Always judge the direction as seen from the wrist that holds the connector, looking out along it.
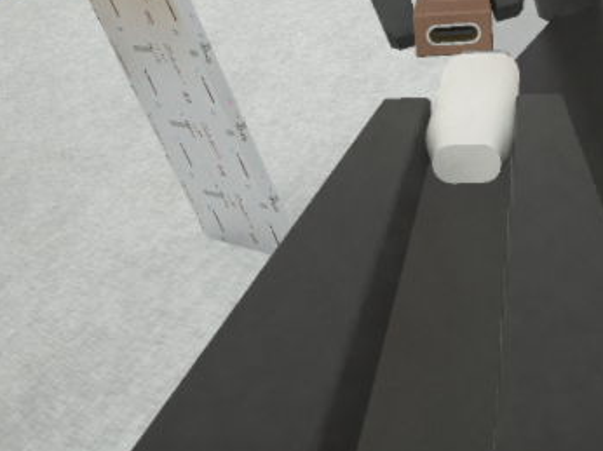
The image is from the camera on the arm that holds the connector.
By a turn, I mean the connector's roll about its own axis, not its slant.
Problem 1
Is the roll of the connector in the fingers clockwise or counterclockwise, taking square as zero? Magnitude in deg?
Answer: 0.0°
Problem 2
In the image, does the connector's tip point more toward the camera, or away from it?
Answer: away
